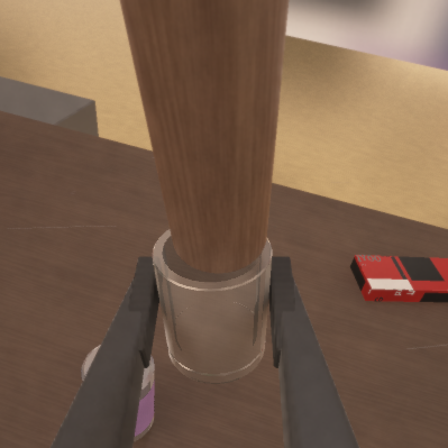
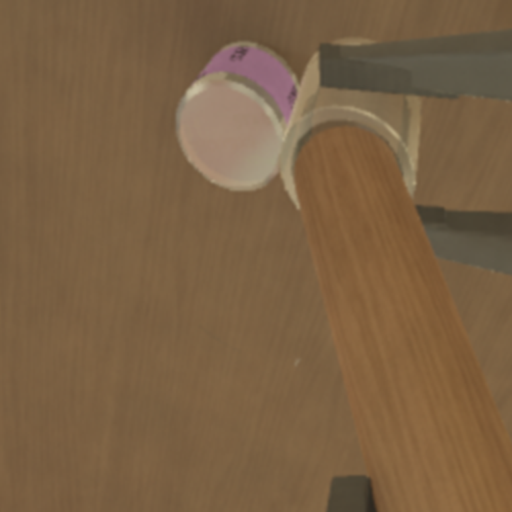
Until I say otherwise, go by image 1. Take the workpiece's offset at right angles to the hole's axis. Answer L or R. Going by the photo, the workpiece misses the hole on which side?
R
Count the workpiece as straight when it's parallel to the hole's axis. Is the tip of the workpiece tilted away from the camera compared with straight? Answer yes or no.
yes
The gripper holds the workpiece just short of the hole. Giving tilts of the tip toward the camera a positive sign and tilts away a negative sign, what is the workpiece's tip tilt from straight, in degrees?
-15.3°
